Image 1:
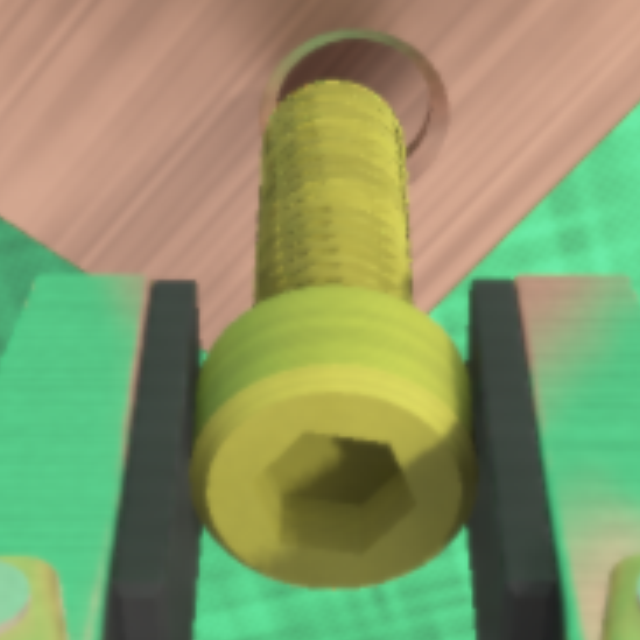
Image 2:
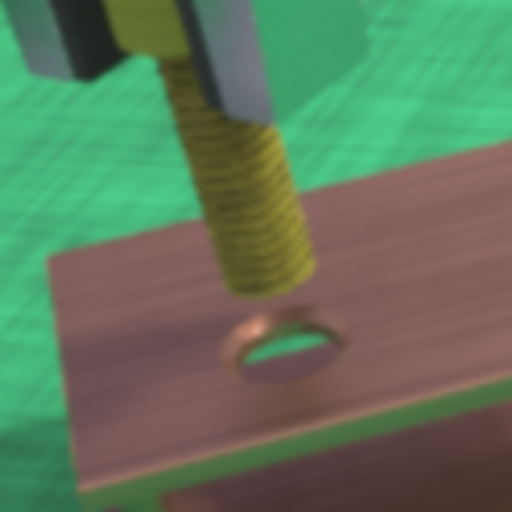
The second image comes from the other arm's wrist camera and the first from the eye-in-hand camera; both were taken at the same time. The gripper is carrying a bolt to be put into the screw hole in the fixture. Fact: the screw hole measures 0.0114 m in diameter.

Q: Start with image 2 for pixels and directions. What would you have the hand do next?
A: Swing the bolt's rear end 3° right, pivoting on its leading end. Shift the bolt 2.5 mm to the near side. Then guide it straight in.
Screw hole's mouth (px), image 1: [354, 118]
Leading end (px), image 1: [333, 141]
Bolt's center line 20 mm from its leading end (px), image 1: [333, 301]
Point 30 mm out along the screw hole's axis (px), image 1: [377, 343]
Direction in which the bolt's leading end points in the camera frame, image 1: [-0.01, -0.61, 0.79]
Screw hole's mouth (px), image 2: [285, 343]
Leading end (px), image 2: [270, 274]
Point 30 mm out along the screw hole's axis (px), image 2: [225, 92]
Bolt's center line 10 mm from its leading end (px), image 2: [246, 193]
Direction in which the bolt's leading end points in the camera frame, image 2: [0.17, 0.85, 0.50]
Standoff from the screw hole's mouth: 7.1 mm
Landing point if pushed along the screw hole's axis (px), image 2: [283, 330]
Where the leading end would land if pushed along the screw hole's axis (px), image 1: [329, 96]
